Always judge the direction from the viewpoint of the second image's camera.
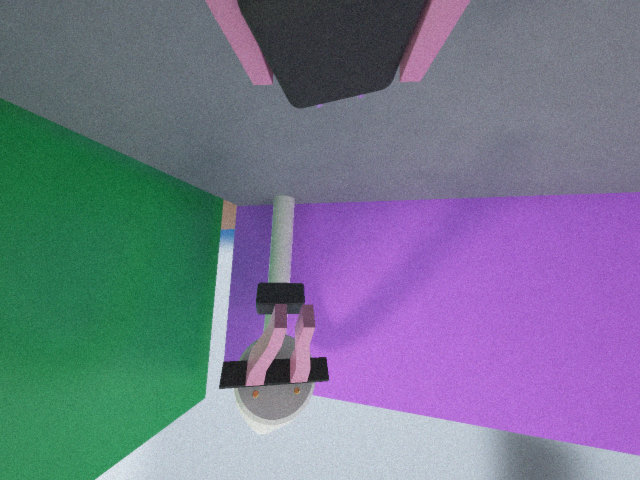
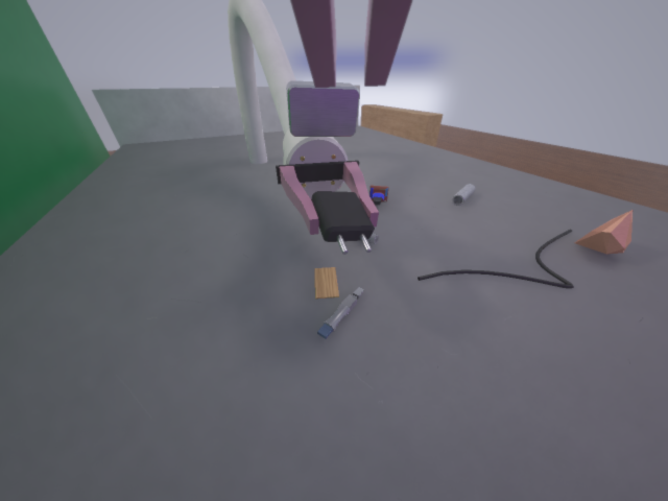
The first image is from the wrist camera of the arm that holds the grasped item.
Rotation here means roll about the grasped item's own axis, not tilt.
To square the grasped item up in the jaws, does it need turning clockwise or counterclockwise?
counterclockwise
